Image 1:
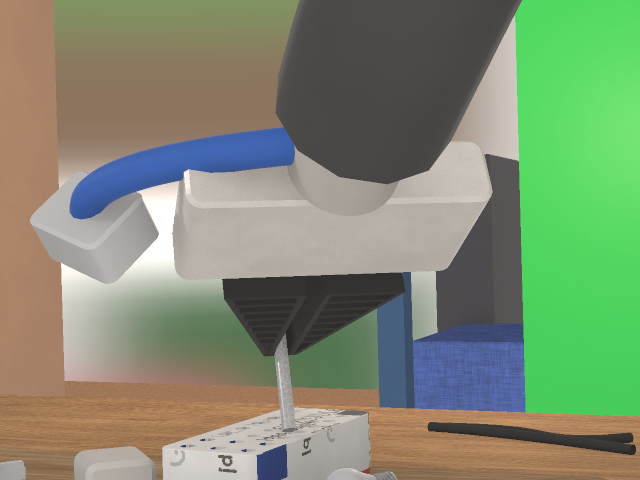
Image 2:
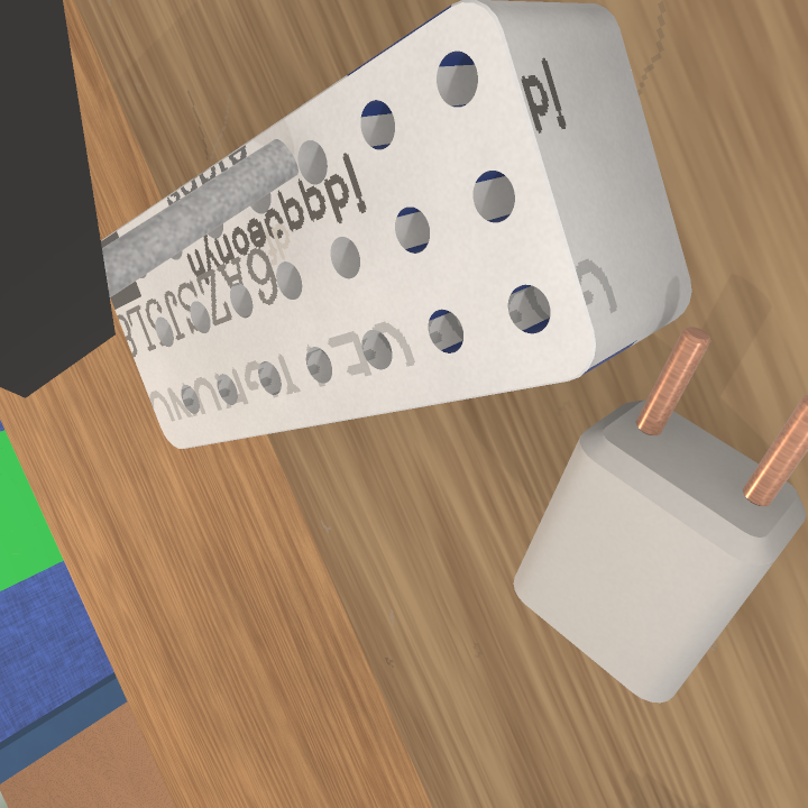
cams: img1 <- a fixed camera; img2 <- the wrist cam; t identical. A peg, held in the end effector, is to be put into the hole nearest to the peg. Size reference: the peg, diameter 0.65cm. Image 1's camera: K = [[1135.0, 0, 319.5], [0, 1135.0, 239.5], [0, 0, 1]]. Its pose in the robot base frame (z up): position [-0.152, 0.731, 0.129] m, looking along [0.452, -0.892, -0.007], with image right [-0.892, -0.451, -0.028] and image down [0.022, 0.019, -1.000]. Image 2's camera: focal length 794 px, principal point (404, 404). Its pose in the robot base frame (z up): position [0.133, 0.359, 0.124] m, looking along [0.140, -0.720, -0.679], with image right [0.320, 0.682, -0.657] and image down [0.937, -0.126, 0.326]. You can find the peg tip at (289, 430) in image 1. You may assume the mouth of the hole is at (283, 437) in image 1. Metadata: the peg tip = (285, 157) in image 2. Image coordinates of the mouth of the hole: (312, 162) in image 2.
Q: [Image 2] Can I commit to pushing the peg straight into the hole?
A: Not yet. Swing the peg's rear end 21.1° up in the image and 17.7° towards the camera, pivoting on its tip. Move the peg 1 mm down in the image and 2 mm towards the camera. Then slide it straight in.
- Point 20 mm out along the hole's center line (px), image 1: (282, 395)
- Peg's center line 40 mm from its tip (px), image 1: (280, 351)
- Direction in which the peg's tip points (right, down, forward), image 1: [0.11, 0.89, -0.44]
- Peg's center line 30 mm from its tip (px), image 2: (130, 257)
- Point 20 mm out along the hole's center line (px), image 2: (212, 178)
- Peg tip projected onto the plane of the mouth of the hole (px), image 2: (301, 155)
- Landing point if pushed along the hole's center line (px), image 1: (289, 437)
